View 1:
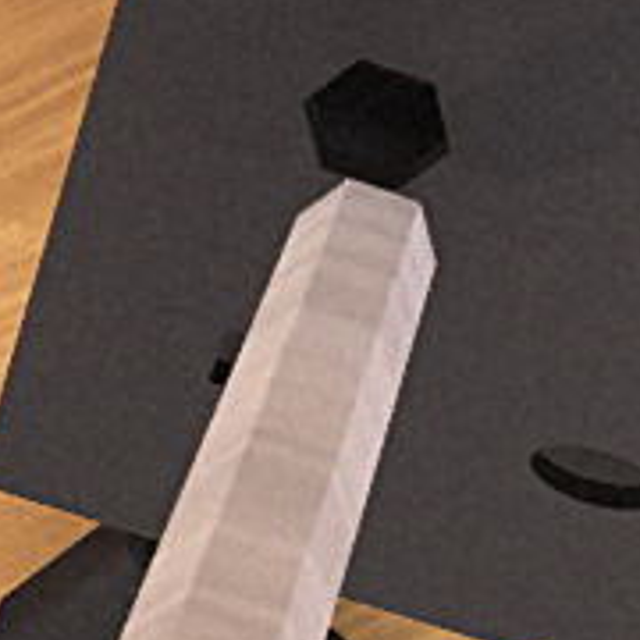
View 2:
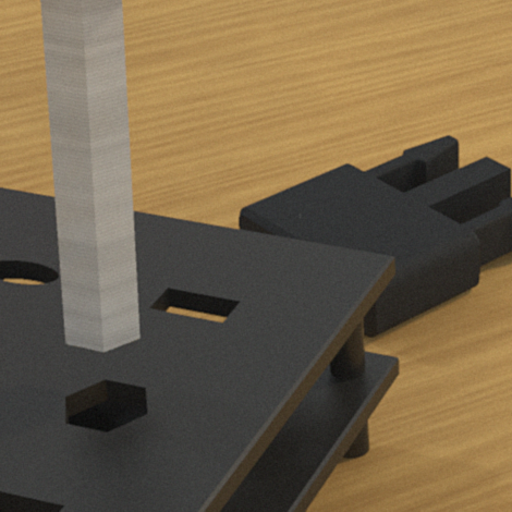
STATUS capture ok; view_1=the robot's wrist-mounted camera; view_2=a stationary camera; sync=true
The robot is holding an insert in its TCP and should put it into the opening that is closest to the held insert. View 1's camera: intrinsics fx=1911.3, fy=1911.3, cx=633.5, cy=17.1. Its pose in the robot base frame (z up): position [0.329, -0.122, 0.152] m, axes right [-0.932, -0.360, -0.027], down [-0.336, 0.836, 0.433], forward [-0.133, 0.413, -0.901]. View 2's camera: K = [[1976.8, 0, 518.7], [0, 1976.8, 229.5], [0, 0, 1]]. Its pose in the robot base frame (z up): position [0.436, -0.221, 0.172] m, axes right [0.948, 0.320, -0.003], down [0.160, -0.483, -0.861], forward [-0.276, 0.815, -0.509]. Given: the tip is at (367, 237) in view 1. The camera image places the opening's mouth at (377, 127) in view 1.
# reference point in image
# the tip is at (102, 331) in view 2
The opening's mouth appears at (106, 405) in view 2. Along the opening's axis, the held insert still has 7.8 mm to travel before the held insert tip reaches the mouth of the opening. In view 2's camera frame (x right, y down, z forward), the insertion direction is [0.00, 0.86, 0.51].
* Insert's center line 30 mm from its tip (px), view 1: (260, 538)
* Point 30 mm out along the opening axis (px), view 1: (301, 374)
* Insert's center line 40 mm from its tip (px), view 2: (83, 28)
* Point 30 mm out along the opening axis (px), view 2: (77, 191)
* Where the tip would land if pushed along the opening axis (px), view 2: (109, 383)
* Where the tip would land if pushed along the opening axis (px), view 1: (383, 181)

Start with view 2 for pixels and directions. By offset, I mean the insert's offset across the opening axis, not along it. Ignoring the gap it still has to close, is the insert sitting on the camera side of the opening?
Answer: No

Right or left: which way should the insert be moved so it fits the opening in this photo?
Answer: left

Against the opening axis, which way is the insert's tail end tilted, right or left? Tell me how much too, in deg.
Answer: Right, 3°

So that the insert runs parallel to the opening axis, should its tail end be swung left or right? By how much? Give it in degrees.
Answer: Left, 3°

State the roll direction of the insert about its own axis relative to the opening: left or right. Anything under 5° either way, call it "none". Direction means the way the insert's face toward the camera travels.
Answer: none

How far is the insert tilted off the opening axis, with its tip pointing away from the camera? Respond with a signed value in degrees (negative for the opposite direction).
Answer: -1
